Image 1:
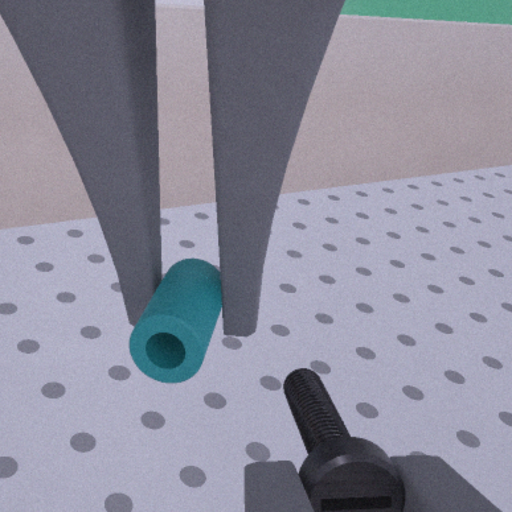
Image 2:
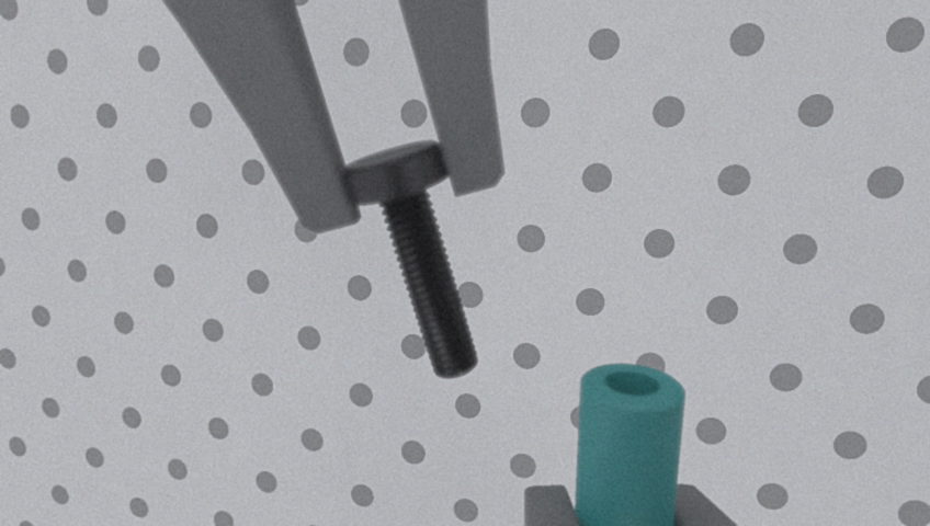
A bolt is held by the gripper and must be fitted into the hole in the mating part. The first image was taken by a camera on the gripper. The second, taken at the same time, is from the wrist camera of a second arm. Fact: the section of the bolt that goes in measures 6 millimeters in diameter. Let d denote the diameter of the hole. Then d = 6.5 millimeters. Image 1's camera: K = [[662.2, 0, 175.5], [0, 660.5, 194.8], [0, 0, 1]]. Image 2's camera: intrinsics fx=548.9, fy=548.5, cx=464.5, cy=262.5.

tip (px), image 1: (302, 385)
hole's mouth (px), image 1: (165, 350)
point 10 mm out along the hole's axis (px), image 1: (149, 386)
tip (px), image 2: (456, 366)
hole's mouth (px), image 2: (631, 383)
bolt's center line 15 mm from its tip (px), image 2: (422, 258)
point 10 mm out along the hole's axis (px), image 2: (637, 304)
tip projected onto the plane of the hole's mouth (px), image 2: (456, 372)
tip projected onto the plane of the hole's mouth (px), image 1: (302, 382)
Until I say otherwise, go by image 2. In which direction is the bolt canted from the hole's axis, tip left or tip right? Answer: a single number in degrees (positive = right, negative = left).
13
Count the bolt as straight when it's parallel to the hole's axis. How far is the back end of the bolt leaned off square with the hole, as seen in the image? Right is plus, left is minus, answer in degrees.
-13°
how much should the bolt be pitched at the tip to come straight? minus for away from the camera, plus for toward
+8°
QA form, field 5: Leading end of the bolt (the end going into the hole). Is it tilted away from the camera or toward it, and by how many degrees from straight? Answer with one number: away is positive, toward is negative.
8°
